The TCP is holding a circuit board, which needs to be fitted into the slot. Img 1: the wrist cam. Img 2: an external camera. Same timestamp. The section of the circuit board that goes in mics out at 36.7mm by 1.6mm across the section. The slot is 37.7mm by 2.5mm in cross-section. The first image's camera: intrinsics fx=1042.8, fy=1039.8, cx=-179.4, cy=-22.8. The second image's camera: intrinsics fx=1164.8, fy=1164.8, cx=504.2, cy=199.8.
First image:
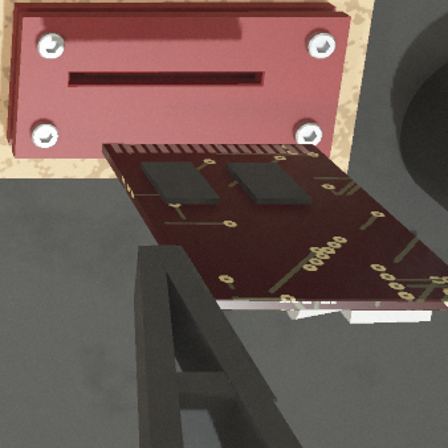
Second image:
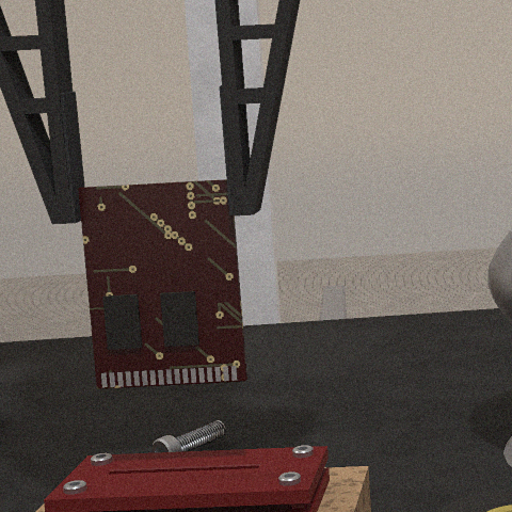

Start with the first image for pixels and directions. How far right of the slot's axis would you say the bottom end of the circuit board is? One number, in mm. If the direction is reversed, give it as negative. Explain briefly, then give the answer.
Leading end at (206, 147), slot at (166, 79)
Gap along the axis ≈ 23.1 mm
Pushed straight in, it lands at (164, 96)
Its miss has a component of 0.1 px left
Scale that way ≈ 5.1 px/mm
Offset = 0.1 / 5.1 = 0.0 mm
Answer: 0.0
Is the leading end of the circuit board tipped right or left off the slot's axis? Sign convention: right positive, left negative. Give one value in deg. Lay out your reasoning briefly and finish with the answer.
Leading end at (206, 147)
30 mm back along its center line: (278, 230)
If it were straight, that would be at (280, 237)
The difference has a component of 2.9 px left
At about 6.78 px/mm, that's 2.9 / 6.78 = 0.4 mm
Its tail end leans asin(0.4 / 30) = 1° that way, so its leading end points right
Answer: +1
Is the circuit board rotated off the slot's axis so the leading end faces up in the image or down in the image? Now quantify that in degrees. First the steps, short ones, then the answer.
Leading end at (206, 147)
30 mm back along its center line: (278, 230)
If it were straight, that would be at (280, 237)
The difference has a component of 6.3 px up in the image
At about 6.08 px/mm, that's 6.3 / 6.08 = 1.0 mm
Its tail end leans asin(1.0 / 30) = 2° that way, so its leading end points down in the image
Answer: down, 2 degrees
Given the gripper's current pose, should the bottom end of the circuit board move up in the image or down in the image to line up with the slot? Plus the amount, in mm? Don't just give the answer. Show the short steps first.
Leading end at (206, 147), slot at (166, 79)
Gap along the axis ≈ 23.1 mm
Pushed straight in, it lands at (164, 96)
Its miss has a component of 17.1 px down in the image
Scale that way ≈ 4.76 px/mm
Offset = 17.1 / 4.76 = 3.6 mm
Answer: up, 3.6 mm
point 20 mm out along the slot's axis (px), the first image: (202, 121)
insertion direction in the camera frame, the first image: [-0.01, -0.28, 0.96]
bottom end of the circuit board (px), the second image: (172, 384)
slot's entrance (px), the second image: (183, 468)
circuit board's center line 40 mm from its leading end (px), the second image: (158, 223)
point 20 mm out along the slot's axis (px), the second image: (177, 392)
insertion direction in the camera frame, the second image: [0.04, 0.99, 0.14]
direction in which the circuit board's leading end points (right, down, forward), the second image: [0.05, 0.99, 0.10]
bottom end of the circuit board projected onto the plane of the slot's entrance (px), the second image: (179, 474)
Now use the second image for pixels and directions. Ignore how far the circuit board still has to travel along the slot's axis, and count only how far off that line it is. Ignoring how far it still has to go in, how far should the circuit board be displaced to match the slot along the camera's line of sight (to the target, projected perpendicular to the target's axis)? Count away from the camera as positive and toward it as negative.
+3.4 mm
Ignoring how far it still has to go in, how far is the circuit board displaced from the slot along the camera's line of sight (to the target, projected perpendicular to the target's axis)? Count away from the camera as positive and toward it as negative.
-3.4 mm
